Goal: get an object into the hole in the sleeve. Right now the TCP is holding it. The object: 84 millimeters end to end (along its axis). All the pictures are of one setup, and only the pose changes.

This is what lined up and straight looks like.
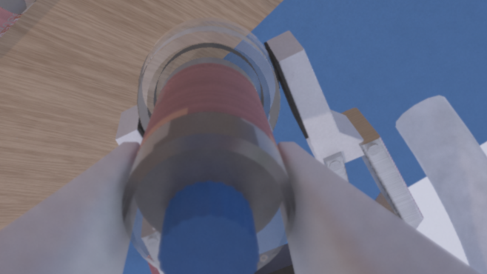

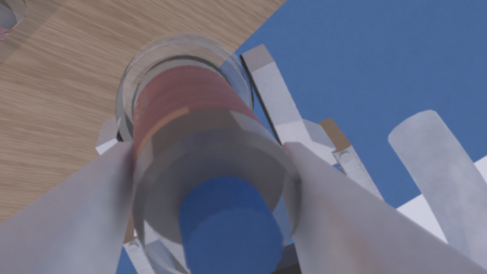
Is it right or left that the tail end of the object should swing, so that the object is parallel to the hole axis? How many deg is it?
left, 9°

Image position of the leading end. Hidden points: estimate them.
[184, 110]

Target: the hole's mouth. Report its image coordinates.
[184, 115]

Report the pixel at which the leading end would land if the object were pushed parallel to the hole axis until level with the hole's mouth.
[185, 105]

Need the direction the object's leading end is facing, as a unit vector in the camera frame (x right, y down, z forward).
[-0.15, -0.42, 0.89]

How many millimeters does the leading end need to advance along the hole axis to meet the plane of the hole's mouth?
6 mm

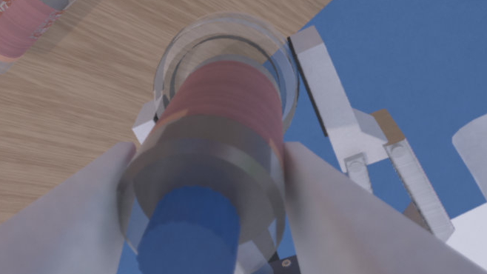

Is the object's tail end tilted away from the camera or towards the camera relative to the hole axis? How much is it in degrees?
away, 3°

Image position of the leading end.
[230, 103]

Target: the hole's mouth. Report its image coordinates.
[223, 97]

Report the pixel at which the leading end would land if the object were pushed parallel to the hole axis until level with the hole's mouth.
[230, 102]

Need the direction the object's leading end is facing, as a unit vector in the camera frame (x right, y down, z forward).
[0.13, -0.47, 0.87]

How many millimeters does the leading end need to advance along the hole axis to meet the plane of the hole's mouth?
1 mm

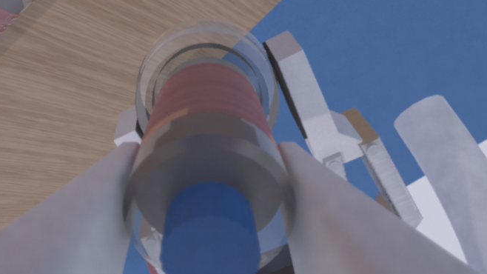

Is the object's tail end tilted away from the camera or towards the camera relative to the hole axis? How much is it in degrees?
0°

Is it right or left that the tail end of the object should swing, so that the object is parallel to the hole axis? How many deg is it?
0°

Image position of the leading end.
[207, 106]

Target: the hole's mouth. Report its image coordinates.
[207, 106]

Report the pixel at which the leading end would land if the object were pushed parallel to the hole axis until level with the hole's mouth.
[207, 106]

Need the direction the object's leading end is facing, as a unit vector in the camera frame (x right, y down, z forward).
[-0.01, -0.45, 0.89]

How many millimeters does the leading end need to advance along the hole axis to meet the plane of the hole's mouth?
0 mm

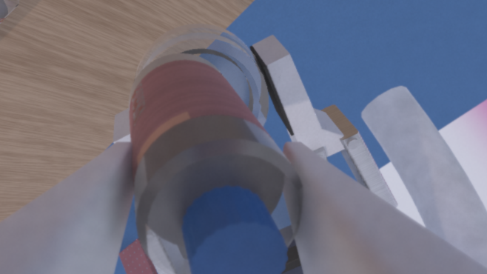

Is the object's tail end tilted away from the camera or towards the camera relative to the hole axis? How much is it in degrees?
away, 2°

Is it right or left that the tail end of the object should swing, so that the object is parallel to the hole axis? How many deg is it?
left, 6°

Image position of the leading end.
[179, 103]

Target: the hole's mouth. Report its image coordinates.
[202, 108]

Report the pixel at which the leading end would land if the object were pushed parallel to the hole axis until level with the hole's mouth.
[179, 94]

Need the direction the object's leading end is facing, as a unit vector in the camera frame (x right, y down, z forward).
[-0.18, -0.47, 0.86]

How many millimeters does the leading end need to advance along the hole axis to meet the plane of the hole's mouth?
10 mm

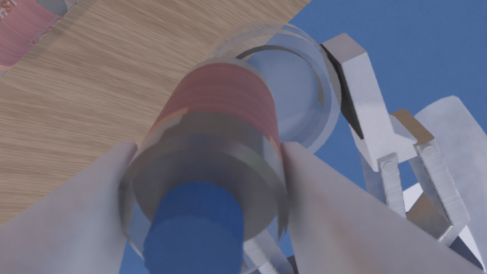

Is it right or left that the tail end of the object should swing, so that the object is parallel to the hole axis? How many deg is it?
right, 5°

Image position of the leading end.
[223, 106]

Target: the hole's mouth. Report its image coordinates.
[270, 107]

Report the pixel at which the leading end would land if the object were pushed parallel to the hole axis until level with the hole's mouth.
[223, 104]

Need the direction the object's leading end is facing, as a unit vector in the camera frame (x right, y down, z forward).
[0.09, -0.45, 0.89]

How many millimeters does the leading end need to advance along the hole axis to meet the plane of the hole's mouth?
3 mm
